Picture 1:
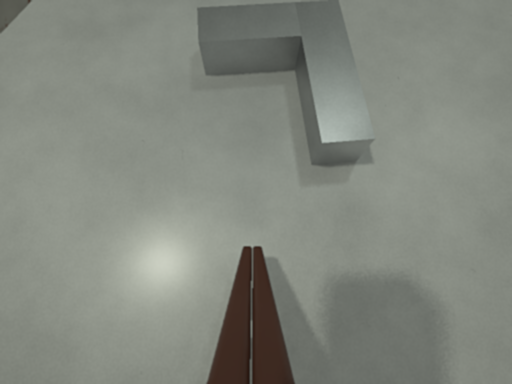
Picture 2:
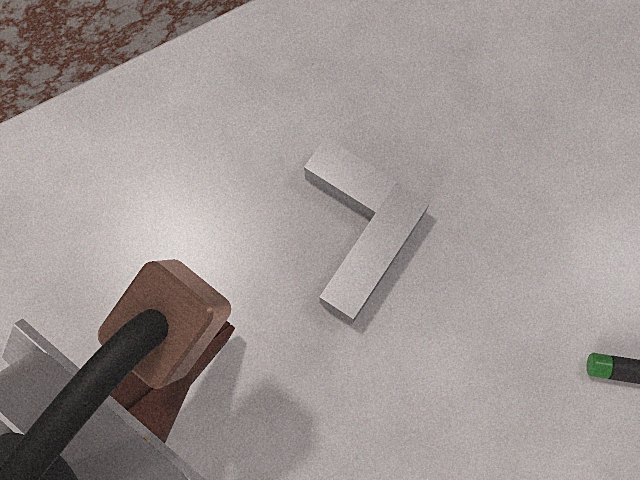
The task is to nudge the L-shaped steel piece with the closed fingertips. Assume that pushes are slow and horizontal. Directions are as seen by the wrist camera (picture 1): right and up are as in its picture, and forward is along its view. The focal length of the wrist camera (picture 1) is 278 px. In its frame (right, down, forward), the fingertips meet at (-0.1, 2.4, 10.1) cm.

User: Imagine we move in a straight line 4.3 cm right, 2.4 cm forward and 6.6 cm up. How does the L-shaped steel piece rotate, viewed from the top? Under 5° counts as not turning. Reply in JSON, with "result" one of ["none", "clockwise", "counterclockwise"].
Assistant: {"result": "counterclockwise"}

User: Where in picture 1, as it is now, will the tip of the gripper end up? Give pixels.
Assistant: (348, 97)

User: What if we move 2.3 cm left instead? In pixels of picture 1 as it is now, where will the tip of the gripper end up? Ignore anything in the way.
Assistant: (189, 257)

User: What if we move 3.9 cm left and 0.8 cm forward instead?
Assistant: (152, 252)

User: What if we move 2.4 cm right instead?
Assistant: (318, 257)
